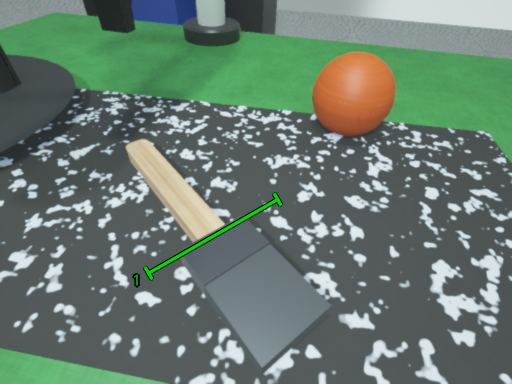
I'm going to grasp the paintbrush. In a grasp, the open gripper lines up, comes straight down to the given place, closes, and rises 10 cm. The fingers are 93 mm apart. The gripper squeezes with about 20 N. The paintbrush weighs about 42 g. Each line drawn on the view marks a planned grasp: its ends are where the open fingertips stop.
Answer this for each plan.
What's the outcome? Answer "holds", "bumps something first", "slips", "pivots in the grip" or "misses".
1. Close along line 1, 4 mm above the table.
holds
